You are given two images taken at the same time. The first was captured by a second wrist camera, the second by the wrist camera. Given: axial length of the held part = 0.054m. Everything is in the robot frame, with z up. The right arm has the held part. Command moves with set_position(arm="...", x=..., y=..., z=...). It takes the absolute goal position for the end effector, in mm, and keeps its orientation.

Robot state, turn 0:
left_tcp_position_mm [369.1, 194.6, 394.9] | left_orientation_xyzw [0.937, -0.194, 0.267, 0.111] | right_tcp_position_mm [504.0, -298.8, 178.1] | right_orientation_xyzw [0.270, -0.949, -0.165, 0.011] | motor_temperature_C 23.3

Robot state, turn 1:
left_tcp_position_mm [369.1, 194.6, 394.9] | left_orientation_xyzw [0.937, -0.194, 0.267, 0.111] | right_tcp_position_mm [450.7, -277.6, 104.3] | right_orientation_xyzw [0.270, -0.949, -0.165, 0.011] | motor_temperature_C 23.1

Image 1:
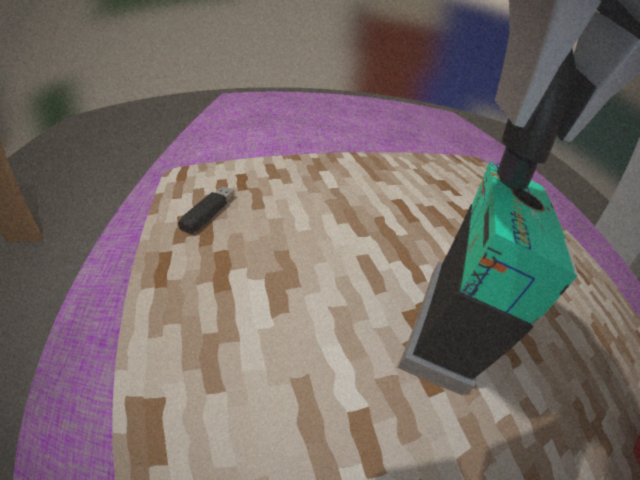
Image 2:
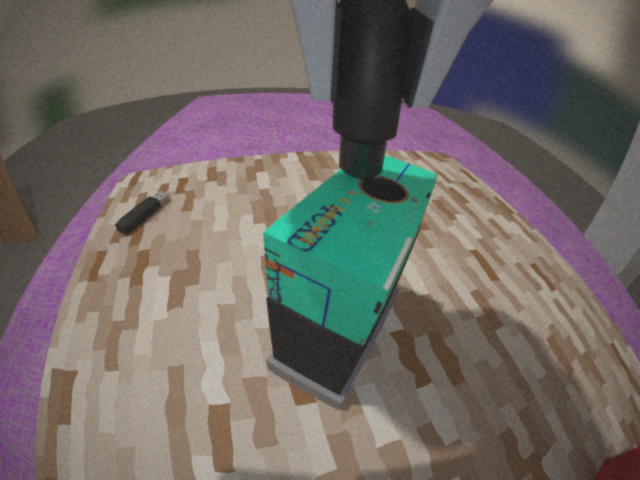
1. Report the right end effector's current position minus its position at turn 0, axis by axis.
[-53.3, 21.2, -73.8]

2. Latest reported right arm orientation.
[0.270, -0.949, -0.165, 0.011]

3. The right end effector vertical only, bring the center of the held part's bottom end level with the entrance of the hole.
set_position(arm="right", x=450.7, y=-277.6, z=102.2)

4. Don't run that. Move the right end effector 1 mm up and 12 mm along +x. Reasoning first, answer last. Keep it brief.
Now at [450.7, -277.6, 104.3]
Move by [12.0, 0.0, 1.0]
x: 450.7 + 12.0 = 462.7
y: -277.6 + 0.0 = -277.6
z: 104.3 + 1.0 = 105.3
=> set_position(arm="right", x=462.7, y=-277.6, z=105.3)
